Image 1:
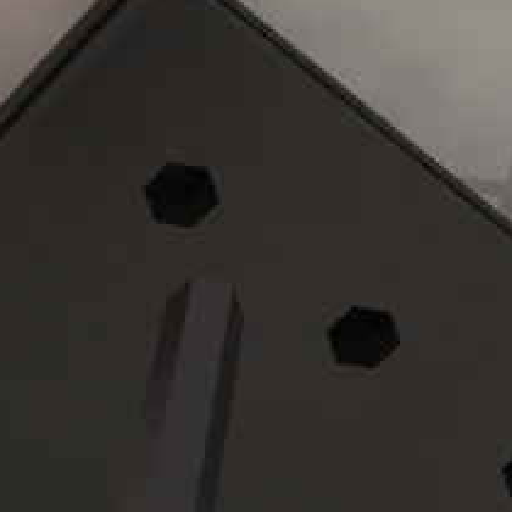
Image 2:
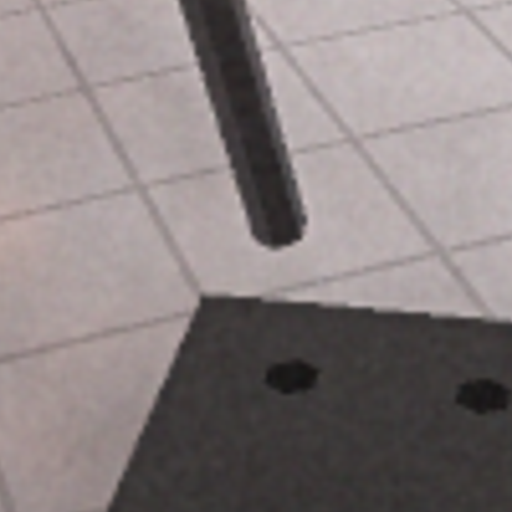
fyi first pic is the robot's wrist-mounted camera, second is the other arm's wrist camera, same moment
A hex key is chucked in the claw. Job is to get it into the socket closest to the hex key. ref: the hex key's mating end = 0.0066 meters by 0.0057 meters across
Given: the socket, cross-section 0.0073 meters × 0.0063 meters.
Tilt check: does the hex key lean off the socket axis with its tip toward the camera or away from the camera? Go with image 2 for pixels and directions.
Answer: Away
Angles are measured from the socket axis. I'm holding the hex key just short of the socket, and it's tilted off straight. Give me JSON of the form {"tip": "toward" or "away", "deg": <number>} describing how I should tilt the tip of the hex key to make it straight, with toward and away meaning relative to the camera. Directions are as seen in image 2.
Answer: {"tip": "toward", "deg": 10}
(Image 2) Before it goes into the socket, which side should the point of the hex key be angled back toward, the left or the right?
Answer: It should be angled back toward the left.
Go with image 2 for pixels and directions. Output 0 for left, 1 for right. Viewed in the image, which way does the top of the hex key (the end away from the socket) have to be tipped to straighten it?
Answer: 1
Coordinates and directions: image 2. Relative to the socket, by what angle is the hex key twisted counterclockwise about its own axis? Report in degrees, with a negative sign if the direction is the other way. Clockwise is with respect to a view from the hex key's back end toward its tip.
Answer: 0
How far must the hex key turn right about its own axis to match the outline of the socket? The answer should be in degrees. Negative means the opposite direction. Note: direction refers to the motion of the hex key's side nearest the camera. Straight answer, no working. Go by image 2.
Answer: 0
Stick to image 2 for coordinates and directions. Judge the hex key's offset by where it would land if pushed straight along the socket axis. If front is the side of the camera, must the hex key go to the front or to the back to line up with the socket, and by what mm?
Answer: To the back, 0.7 mm.
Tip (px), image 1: (206, 305)
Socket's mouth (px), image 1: (181, 195)
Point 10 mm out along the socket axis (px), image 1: (194, 240)
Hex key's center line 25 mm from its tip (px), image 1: (172, 481)
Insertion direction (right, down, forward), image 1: [0.08, -0.37, 0.93]
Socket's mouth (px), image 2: (291, 376)
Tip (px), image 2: (281, 232)
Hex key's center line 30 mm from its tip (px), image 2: (220, 29)
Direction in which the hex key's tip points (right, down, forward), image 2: [0.20, 0.63, 0.75]
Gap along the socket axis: 21.6 mm
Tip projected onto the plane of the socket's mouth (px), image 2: (290, 380)
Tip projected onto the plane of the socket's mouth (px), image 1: (175, 200)
